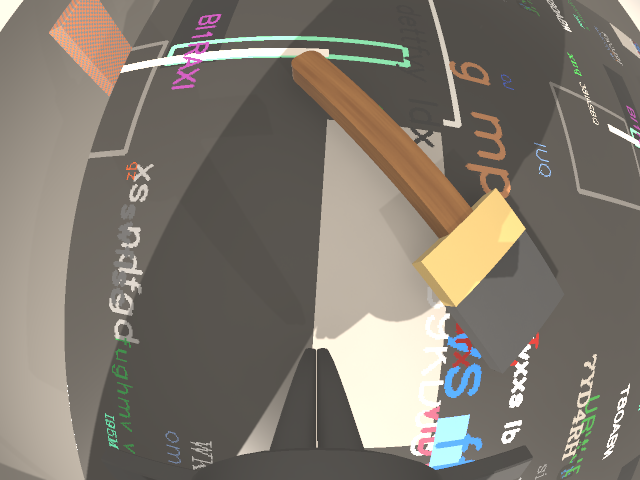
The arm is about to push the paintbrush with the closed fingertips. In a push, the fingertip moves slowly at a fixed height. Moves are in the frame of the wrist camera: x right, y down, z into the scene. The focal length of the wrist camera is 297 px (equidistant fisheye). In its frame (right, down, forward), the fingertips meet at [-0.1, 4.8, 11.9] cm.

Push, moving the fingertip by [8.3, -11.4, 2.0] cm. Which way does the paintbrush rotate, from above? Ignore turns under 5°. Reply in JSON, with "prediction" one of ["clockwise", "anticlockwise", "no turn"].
{"prediction": "clockwise"}
